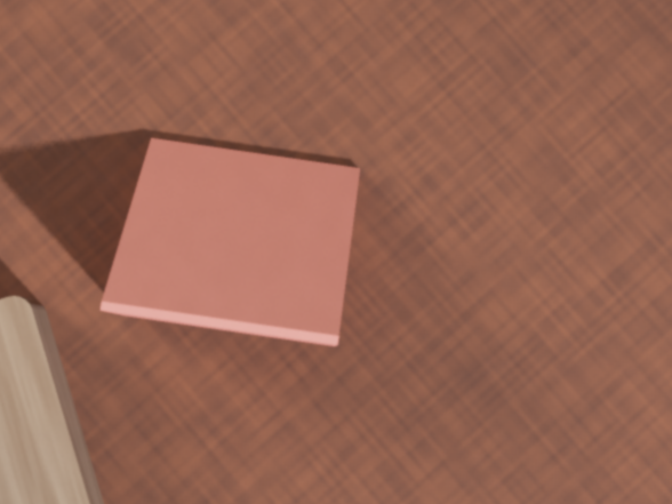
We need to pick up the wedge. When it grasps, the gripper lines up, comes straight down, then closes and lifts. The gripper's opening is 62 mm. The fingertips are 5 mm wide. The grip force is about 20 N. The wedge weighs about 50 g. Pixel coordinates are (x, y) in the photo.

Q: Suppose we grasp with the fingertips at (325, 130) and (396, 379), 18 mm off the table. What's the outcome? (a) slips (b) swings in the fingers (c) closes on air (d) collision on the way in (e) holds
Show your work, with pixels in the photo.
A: Way in: clear.
The fingers overlap it by 4 mm from their tips.
They meet a corner or a slope.
That's too steep for friction to hold.
Answer: a
